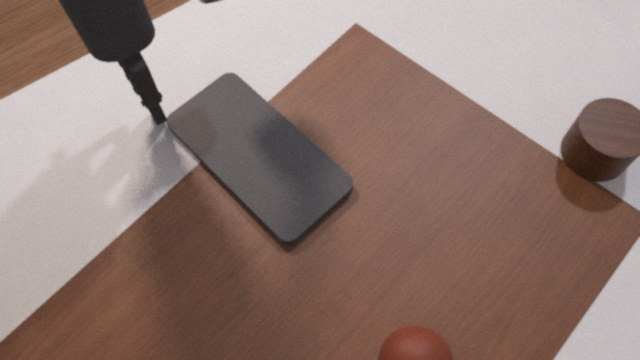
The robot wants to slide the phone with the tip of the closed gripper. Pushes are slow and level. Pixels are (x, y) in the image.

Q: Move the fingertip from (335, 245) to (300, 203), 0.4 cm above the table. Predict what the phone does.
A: It slides along with almost no turn.
